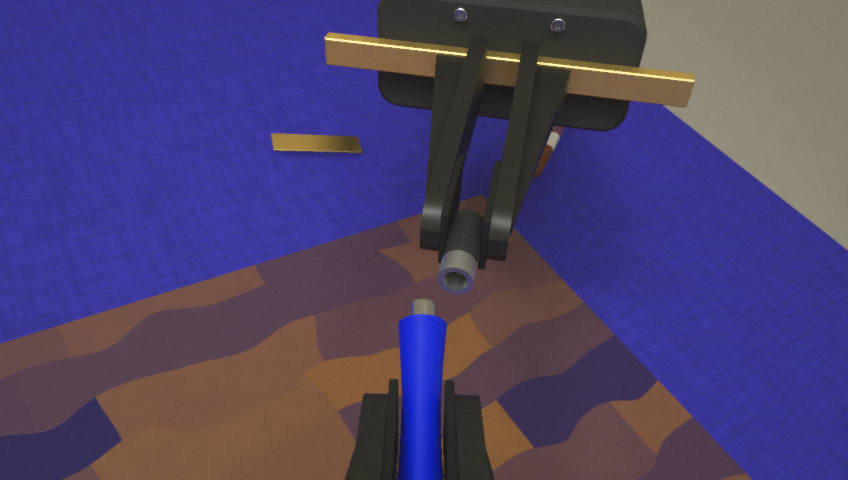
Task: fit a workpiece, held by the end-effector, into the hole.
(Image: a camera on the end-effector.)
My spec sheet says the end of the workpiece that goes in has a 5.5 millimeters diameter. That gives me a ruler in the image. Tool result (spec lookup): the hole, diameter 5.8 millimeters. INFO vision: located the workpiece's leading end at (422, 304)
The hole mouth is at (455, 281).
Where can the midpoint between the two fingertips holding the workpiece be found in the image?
(421, 407)
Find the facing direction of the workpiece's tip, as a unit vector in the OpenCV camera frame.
[0.01, -0.82, 0.57]
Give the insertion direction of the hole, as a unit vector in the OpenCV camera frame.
[0.19, -0.62, 0.76]
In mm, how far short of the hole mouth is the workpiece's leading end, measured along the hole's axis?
9 mm
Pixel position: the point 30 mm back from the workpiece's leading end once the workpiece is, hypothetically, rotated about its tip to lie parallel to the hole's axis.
(392, 416)
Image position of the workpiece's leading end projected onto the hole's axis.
(448, 309)
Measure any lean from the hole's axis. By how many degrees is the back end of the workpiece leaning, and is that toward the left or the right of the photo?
12°, toward the right.
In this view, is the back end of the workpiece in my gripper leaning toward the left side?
No
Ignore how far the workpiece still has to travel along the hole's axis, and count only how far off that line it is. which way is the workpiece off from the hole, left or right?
left
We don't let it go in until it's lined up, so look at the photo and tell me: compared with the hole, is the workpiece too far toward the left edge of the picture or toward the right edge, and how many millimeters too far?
Toward the left edge, 6 mm
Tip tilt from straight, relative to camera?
14° toward the camera.
